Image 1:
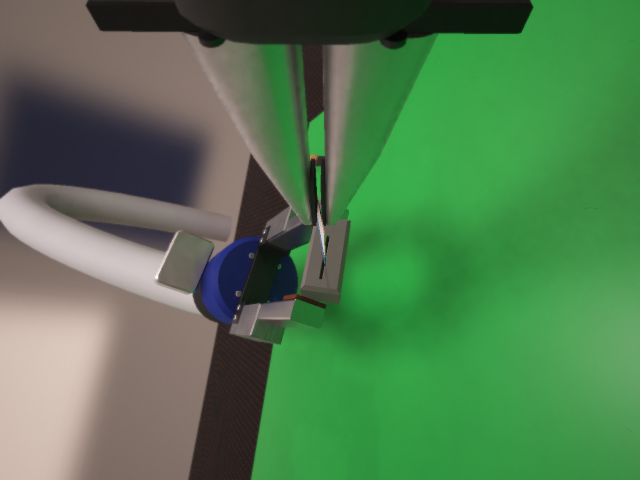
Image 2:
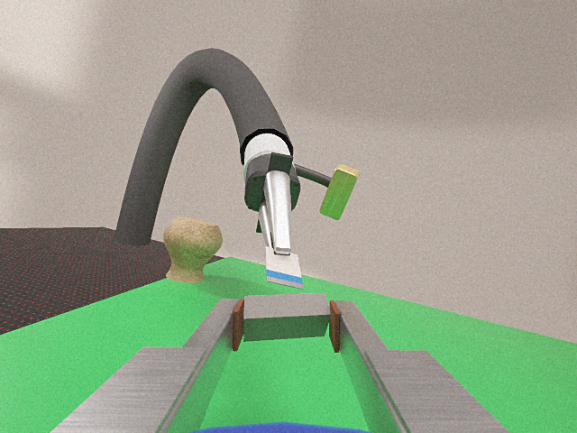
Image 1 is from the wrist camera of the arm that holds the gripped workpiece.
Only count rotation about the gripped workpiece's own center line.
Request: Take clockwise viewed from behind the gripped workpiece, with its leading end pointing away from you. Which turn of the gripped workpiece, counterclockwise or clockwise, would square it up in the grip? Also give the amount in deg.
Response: 11° clockwise
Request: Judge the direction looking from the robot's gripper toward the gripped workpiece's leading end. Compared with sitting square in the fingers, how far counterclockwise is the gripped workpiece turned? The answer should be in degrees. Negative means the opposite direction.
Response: +11
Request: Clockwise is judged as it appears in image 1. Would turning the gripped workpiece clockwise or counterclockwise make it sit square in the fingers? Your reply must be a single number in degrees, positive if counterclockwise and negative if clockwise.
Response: -11
